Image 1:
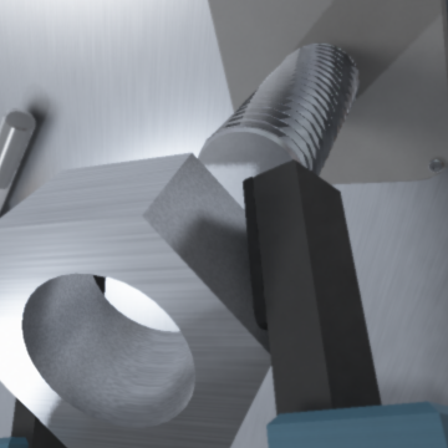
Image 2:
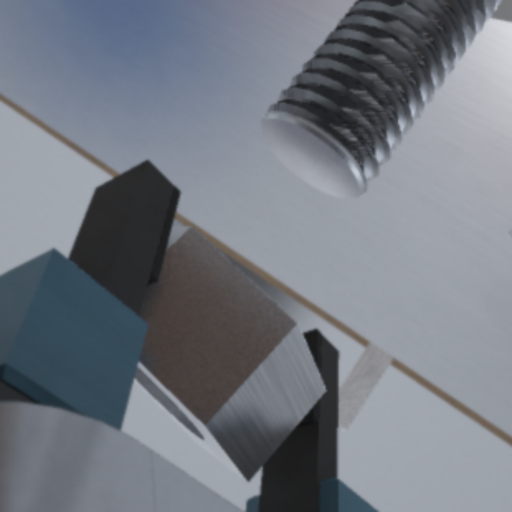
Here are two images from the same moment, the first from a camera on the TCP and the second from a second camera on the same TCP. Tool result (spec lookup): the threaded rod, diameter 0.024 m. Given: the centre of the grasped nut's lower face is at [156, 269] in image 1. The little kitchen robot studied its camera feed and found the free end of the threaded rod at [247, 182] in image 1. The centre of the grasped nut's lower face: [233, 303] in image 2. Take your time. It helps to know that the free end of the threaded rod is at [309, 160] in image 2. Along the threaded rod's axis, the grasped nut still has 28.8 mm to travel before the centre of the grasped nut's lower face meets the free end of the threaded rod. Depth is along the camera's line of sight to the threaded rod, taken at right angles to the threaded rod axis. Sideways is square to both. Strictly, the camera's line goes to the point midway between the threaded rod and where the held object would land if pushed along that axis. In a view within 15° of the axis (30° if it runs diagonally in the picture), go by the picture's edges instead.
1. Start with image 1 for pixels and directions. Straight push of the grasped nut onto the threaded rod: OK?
No. Tilt the grasped nut's rear end 4° to the left and 8° further from the camera, pivoting on its leading end. Shift the grasped nut 3.8 mm to the right and 5.4 mm nearer to the camera. Then guide it straight on.
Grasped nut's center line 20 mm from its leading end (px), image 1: [105, 352]
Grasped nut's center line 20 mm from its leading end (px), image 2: [153, 386]
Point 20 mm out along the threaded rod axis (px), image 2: [244, 244]
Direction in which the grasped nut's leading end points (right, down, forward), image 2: [0.66, -0.66, 0.35]
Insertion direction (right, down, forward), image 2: [0.59, -0.77, 0.26]
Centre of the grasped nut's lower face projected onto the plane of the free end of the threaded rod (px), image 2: [324, 182]
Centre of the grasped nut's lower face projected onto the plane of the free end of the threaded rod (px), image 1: [219, 188]
